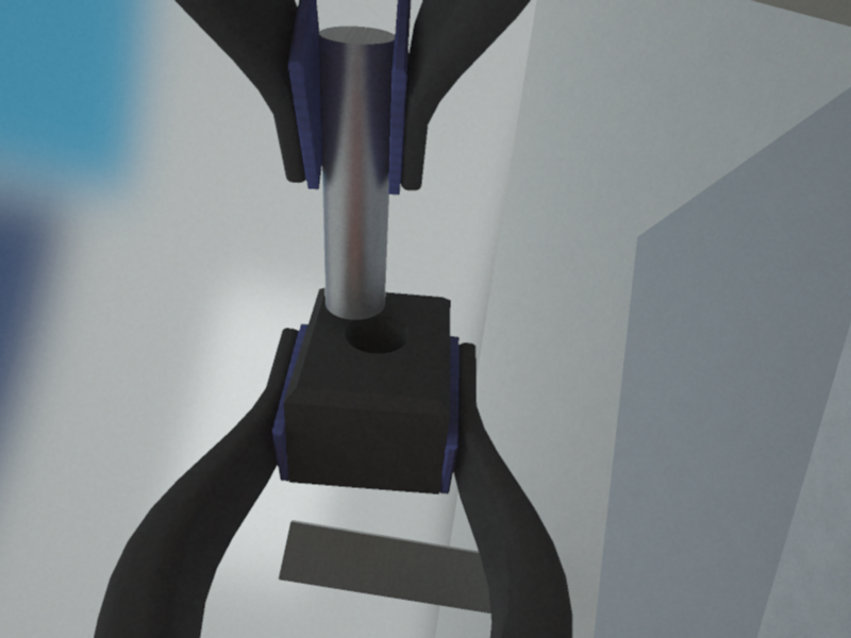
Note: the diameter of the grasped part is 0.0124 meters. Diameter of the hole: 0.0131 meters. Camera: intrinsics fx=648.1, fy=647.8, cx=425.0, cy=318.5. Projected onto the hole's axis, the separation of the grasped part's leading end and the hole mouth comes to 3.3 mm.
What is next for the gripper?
Move the grasped part 4.7 mm right and 6.4 mm closer to the camera. Then push it straight in.
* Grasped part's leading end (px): (355, 302)
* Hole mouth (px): (377, 333)
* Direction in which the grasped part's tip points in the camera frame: [-0.07, 0.81, 0.58]
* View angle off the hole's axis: 53 deg
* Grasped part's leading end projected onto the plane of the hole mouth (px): (355, 315)
